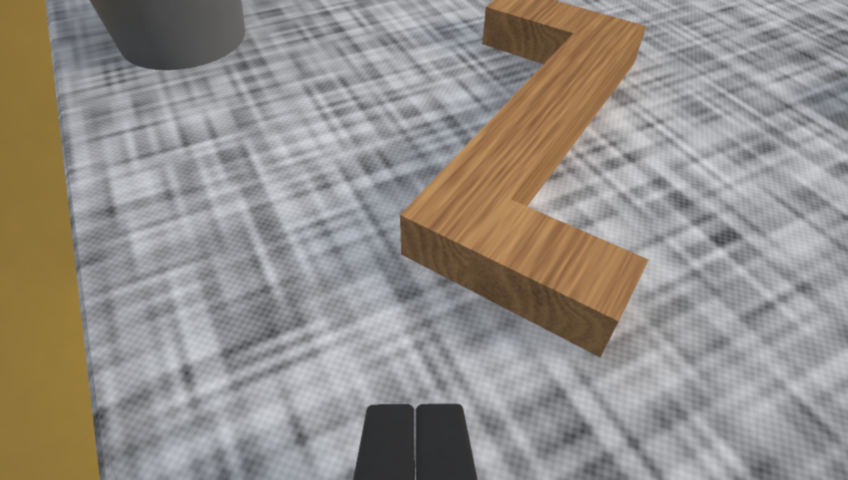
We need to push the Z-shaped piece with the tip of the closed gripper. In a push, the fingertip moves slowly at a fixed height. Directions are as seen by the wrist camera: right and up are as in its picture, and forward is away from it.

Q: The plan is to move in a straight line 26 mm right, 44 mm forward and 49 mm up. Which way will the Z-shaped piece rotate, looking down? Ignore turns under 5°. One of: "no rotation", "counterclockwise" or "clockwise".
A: no rotation
